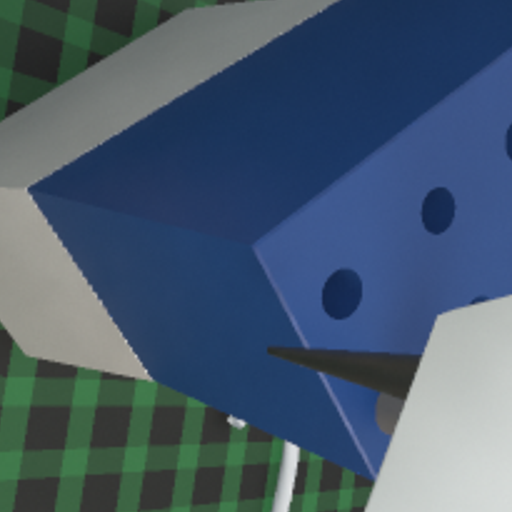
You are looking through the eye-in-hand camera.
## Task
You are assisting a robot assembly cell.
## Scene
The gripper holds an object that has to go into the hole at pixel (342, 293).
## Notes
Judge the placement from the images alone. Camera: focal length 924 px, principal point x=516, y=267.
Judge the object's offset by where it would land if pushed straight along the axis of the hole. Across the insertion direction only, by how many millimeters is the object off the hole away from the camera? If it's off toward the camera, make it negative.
-11 mm
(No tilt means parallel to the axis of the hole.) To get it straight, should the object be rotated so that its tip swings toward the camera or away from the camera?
Toward the camera
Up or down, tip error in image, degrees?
Down 4.9°
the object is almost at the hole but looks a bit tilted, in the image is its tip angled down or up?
its tip is angled down.
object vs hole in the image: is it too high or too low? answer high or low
low
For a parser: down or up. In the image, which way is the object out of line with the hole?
down
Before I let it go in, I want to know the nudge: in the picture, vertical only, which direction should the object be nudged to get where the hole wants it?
Up
